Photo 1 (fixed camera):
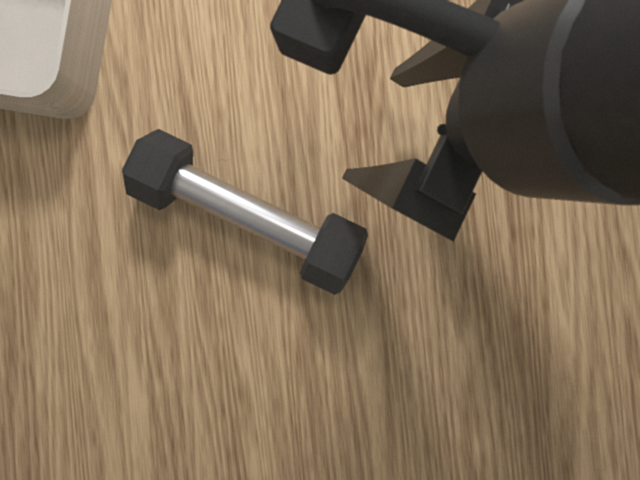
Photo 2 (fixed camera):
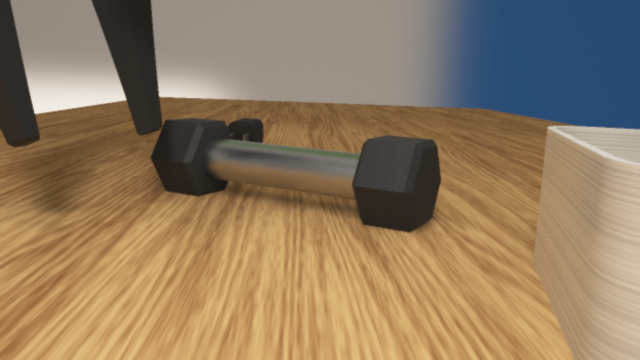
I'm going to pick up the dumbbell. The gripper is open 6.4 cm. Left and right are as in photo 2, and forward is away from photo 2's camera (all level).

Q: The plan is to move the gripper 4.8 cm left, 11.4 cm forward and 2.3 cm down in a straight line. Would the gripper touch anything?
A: No.
